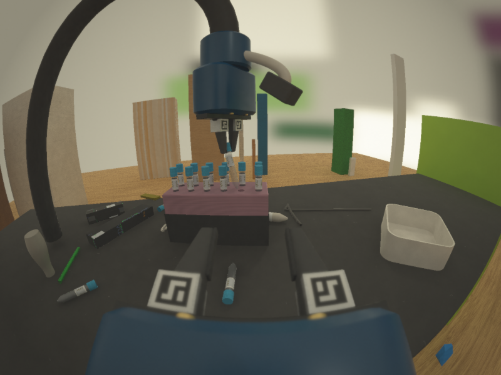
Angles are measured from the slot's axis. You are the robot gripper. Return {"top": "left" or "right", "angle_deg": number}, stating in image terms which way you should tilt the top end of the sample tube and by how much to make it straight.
{"top": "right", "angle_deg": 12}

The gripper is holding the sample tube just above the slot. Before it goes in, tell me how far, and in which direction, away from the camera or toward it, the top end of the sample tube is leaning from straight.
16 degrees, away from the camera

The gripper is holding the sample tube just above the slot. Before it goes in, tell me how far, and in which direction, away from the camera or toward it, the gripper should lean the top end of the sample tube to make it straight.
16 degrees, toward the camera

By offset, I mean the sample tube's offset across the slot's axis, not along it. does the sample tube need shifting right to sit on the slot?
yes

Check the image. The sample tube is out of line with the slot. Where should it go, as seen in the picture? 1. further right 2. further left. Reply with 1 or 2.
1

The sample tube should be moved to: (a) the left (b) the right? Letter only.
b
